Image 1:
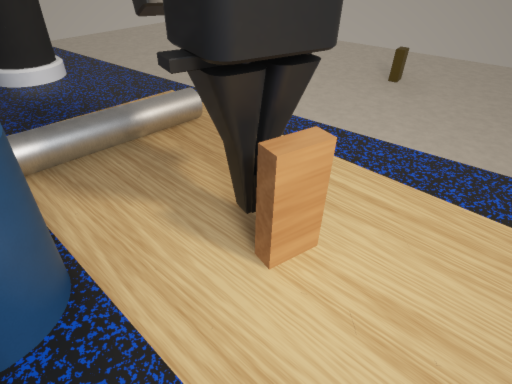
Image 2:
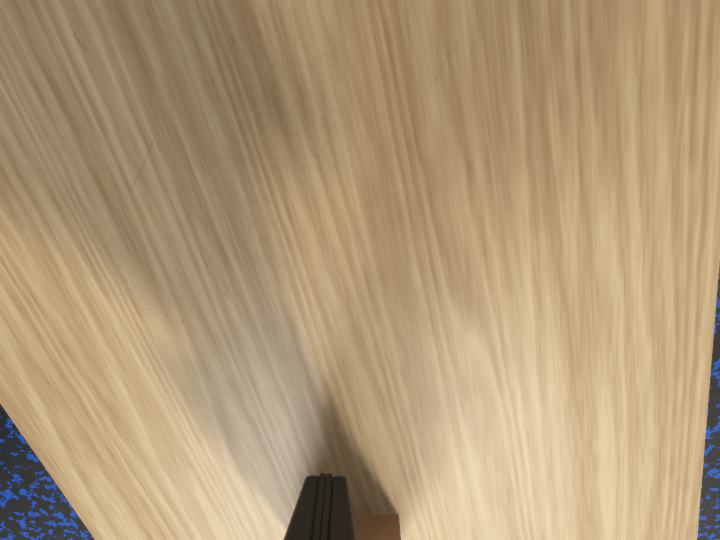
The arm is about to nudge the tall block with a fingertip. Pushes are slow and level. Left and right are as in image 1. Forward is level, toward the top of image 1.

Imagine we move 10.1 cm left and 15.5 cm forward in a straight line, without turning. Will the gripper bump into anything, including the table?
Yes.
